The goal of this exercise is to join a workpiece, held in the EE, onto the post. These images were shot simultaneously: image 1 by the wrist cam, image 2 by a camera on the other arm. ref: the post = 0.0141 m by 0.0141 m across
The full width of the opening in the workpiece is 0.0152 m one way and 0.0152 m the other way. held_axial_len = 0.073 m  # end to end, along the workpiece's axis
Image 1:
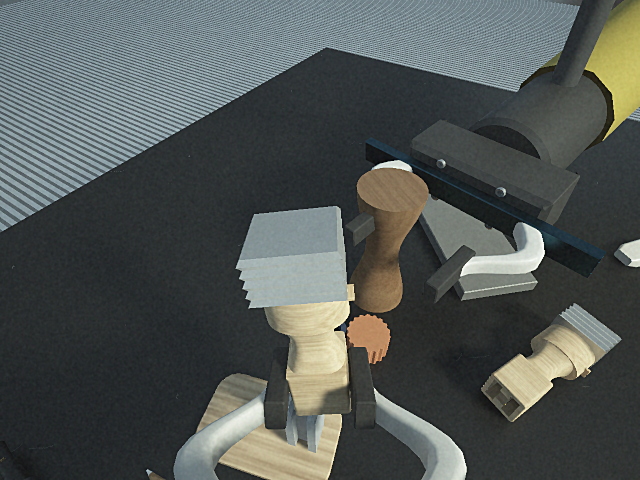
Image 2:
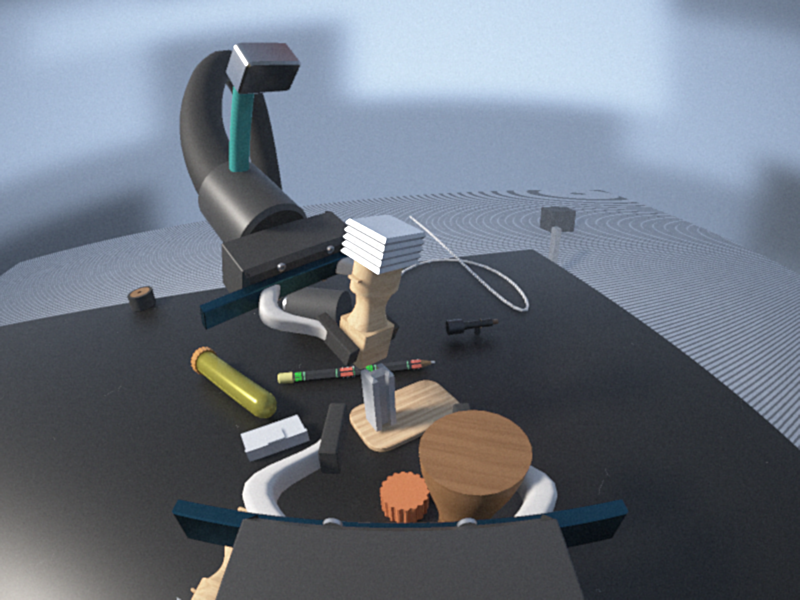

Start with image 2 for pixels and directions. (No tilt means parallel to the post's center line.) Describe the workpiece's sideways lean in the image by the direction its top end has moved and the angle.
Right, 13°
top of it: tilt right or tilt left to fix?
left
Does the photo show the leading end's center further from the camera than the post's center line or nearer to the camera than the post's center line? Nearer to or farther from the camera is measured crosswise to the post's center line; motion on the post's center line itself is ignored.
Nearer
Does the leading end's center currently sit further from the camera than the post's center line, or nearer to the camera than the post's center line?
Nearer
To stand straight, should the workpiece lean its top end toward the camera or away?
away
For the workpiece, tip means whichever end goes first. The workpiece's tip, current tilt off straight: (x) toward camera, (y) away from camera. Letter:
y
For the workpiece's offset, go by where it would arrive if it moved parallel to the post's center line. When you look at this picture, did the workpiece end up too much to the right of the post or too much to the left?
left
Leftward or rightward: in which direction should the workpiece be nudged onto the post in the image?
Rightward
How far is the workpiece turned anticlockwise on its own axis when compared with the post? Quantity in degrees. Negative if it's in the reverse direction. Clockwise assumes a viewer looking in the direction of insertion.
16
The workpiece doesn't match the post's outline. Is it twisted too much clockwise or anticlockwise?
anticlockwise
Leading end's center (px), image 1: (323, 390)
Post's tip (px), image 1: (303, 400)
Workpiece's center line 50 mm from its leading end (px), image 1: (303, 292)
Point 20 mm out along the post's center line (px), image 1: (302, 379)
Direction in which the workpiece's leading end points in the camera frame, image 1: [0.13, 0.82, 0.55]
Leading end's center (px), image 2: (361, 352)
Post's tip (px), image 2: (377, 370)
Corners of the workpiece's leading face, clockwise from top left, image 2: (335, 348), (362, 337), (387, 357), (360, 370)
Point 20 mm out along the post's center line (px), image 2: (374, 341)
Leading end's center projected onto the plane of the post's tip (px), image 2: (363, 375)
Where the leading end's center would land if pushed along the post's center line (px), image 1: (323, 406)
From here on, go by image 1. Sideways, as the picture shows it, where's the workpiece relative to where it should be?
Too far right
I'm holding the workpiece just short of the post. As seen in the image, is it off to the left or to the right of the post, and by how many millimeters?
To the right, 8.0 mm
